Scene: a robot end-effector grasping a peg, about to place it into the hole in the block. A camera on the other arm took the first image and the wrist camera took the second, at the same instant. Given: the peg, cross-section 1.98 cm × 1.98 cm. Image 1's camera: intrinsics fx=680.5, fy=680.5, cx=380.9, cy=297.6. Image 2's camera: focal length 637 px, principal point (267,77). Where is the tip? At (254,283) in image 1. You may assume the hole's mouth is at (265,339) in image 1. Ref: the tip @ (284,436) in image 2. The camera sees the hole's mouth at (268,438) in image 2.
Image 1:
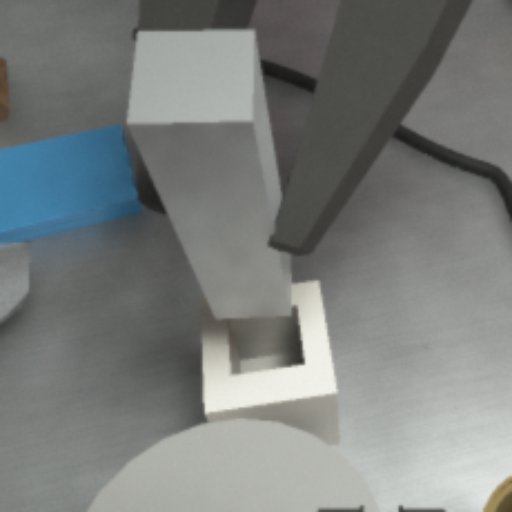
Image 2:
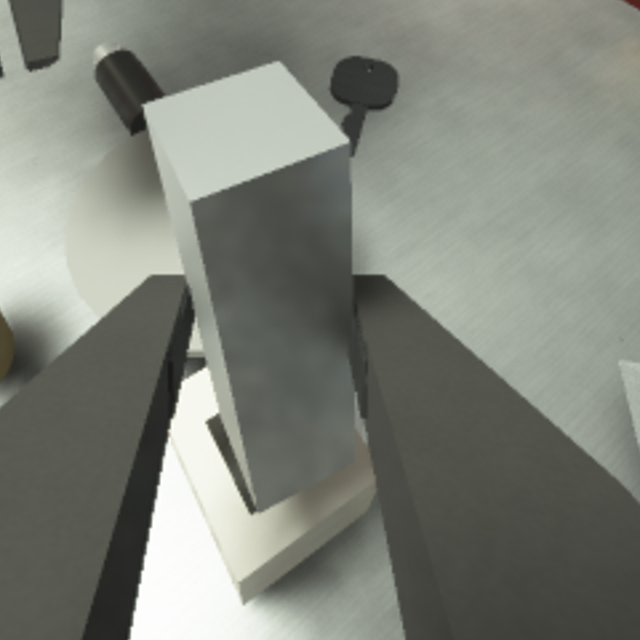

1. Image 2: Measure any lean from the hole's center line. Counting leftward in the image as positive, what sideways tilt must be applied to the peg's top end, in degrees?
-5°
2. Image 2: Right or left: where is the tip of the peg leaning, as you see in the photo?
right
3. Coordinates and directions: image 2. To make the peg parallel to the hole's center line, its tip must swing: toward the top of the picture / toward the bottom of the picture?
Up
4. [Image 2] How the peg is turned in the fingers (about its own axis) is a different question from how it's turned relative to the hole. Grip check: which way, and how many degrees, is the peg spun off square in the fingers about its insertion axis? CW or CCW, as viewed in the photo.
CCW 24°
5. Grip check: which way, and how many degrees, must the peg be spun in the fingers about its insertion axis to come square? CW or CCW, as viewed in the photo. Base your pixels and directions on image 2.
CW 24°
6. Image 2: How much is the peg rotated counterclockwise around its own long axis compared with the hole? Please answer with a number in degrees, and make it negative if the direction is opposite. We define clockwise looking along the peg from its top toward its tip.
-7
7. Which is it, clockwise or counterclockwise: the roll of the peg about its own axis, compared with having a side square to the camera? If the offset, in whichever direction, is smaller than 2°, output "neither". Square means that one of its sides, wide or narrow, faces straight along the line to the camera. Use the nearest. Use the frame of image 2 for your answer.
Counterclockwise
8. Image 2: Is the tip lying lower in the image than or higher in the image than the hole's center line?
Lower
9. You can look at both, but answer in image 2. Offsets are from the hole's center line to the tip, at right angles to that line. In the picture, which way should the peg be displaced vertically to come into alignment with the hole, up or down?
Up
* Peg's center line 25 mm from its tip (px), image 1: (240,237)
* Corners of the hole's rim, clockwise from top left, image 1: (226,314), (297,305), (305,364), (230,375)
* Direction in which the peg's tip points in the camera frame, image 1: [-0.04, 0.42, 0.91]
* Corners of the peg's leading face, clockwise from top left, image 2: (219,413), (307,371), (355,461), (258,514)
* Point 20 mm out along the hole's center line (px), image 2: (268,407)
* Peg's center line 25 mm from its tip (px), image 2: (274,364)
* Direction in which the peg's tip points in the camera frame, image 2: [0.09, 0.82, 0.57]
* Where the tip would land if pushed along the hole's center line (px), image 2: (283,464)
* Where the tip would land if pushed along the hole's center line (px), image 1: (262,322)
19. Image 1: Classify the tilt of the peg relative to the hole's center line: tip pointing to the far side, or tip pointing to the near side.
Far side
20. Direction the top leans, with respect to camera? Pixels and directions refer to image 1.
Toward the camera.
